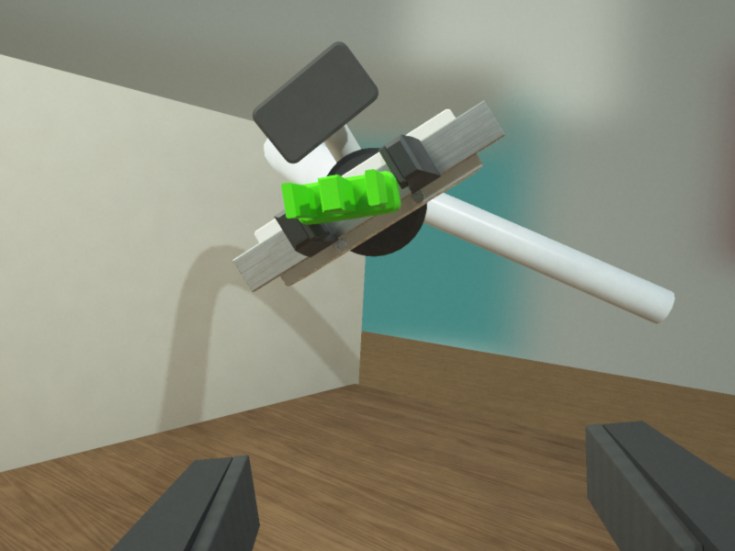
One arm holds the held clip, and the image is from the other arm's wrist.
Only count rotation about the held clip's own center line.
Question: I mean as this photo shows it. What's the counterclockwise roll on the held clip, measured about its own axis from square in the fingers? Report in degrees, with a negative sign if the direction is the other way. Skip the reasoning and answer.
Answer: -23
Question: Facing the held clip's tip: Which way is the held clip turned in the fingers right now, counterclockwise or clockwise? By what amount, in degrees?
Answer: clockwise, 23°
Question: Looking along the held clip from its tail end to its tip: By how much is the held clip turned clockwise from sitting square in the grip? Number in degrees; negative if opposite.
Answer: -23
